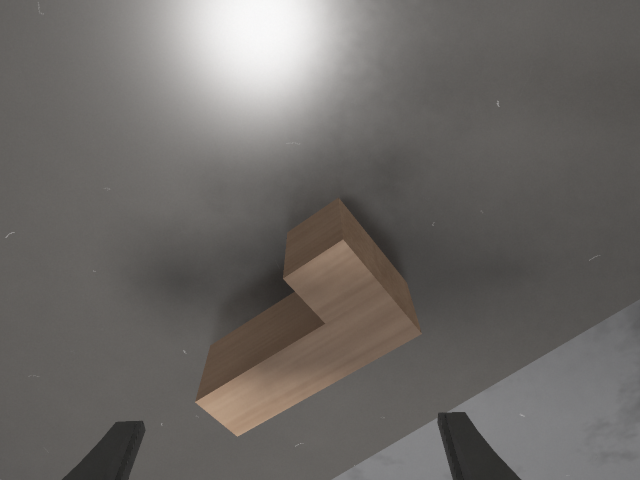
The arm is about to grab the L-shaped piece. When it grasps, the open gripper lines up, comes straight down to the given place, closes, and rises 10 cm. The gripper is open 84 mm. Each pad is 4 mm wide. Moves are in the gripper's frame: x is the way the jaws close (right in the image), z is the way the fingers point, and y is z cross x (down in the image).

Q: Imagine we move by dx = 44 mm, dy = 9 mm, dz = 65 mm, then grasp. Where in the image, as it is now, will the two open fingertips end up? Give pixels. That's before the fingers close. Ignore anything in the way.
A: (303, 308) and (508, 303)

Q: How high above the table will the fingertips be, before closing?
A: 10 mm

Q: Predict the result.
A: A finger hits the L-shaped piece on the way in.

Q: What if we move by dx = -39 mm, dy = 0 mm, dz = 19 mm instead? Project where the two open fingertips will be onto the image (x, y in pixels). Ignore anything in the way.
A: (40, 379) and (302, 372)

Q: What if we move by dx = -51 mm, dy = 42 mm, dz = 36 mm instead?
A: (63, 429) and (278, 423)

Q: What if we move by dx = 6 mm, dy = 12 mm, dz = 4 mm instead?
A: (177, 439) and (452, 432)

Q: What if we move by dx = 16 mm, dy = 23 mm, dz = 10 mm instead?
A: (217, 447) and (475, 440)

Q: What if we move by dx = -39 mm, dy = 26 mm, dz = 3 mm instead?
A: (40, 476) and (304, 469)

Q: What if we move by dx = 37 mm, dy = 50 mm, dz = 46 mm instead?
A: (289, 416) and (492, 411)

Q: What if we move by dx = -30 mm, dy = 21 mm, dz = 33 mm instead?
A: (101, 394) and (331, 388)
